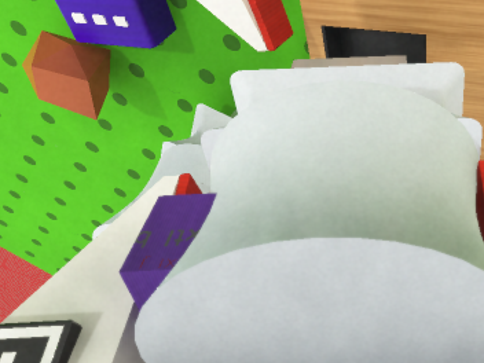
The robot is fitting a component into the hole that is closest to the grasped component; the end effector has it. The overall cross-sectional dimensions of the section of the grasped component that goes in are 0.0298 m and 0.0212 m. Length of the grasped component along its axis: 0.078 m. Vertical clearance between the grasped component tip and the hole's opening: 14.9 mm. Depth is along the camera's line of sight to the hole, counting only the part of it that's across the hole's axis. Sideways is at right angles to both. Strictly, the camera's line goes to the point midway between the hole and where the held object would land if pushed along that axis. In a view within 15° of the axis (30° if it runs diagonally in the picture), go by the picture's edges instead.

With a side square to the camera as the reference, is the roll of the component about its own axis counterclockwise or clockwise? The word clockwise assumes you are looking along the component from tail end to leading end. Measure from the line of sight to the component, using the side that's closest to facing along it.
counterclockwise
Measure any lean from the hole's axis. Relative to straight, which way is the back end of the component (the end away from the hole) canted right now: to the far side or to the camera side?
Camera side
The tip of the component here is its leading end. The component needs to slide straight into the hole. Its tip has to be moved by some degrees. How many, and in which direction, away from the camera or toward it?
12.1 degrees, toward the camera.
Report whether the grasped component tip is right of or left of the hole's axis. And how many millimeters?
left, 2.1 mm
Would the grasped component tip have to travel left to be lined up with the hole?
no
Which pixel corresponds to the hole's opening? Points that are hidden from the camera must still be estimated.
(375, 64)
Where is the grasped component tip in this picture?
(353, 90)
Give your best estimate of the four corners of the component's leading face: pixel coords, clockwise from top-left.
(297, 59), (403, 55), (404, 118), (307, 122)
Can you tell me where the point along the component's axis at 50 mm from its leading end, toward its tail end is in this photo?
(344, 215)
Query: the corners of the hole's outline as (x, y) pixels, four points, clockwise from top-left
(323, 27), (424, 36), (424, 98), (332, 88)
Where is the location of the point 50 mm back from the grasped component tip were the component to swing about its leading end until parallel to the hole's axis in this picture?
(280, 227)
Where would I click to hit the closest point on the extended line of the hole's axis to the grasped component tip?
(360, 92)
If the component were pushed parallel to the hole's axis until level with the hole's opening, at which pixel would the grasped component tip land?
(368, 62)
